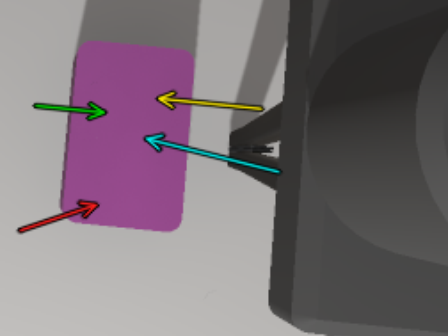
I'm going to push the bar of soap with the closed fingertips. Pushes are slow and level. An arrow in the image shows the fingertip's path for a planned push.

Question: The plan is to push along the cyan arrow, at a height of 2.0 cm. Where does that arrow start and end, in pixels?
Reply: From (278, 172) to (147, 138)

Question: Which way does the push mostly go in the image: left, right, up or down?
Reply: left

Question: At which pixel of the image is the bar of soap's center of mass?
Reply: (124, 136)

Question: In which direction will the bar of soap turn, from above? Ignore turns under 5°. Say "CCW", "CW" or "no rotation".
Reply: no rotation
